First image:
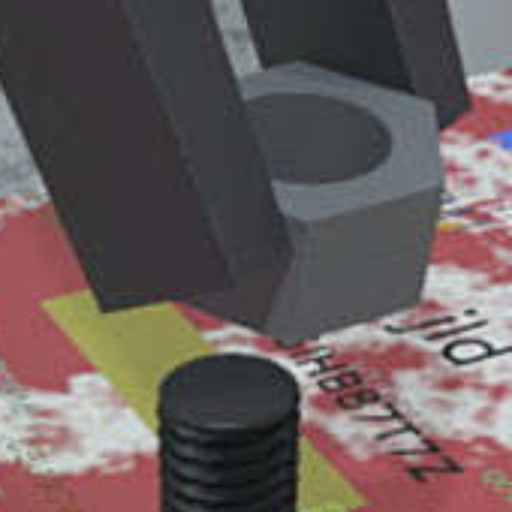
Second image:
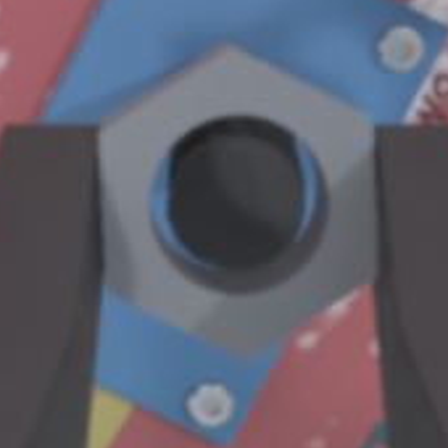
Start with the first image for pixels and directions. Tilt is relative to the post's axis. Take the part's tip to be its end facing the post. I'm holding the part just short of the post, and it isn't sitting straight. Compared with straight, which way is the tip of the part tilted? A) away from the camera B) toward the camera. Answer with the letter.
A
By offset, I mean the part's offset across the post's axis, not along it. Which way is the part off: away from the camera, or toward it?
toward
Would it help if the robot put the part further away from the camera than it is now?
Yes
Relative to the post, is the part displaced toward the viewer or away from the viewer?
Toward the viewer
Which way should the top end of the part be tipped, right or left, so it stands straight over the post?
It should be tipped left.
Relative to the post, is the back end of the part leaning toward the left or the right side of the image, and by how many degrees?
Toward the right side, 6 degrees
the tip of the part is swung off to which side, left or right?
left
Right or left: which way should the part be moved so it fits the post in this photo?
left
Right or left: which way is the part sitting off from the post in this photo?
right
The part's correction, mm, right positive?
-5.8 mm
